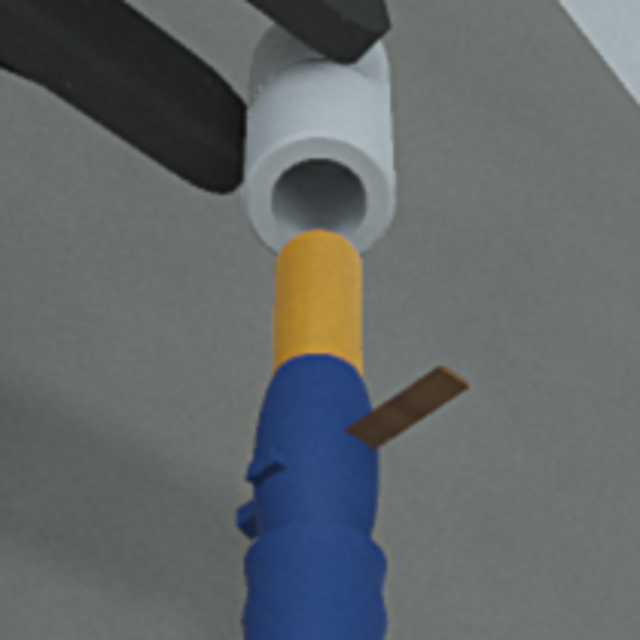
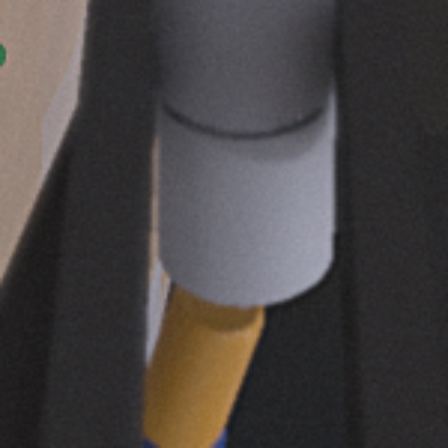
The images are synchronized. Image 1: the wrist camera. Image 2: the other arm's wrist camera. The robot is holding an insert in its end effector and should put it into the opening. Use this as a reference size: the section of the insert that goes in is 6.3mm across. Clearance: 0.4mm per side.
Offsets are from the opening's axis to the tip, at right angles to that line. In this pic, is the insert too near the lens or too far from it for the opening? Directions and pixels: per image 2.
Too far
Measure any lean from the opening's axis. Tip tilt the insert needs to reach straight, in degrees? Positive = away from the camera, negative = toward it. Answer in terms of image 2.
+12.2°
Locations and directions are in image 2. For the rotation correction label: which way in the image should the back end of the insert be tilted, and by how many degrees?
Right, 13.7°
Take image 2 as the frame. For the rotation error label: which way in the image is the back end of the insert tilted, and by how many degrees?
Left, 13.7°
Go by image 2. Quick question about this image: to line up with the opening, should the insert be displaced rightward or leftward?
It should be displaced rightward.
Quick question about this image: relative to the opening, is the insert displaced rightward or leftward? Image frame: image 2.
It's displaced leftward.
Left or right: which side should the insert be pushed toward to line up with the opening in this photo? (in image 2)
right
